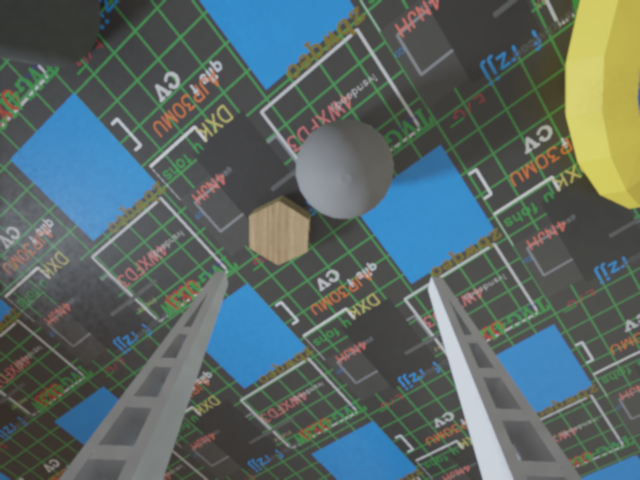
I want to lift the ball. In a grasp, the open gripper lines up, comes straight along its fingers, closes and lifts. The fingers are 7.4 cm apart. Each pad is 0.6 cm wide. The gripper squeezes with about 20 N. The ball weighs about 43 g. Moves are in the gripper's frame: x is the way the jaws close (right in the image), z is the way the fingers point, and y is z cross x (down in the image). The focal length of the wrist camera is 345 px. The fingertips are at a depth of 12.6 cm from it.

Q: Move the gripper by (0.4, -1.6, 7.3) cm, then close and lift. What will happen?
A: It's held firmly, and lifts cleanly.

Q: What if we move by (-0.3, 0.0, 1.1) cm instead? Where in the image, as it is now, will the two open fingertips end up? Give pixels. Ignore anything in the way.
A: (225, 258) and (414, 263)

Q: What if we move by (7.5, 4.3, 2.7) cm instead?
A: (402, 310) and (553, 314)

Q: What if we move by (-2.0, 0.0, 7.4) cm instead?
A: (225, 187) and (361, 190)

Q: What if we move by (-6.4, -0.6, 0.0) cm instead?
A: (49, 260) and (252, 265)

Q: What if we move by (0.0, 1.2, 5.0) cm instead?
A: (255, 231) and (402, 235)

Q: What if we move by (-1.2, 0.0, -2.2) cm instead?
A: (171, 322) and (406, 329)

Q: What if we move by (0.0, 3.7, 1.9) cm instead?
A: (248, 311) and (406, 316)
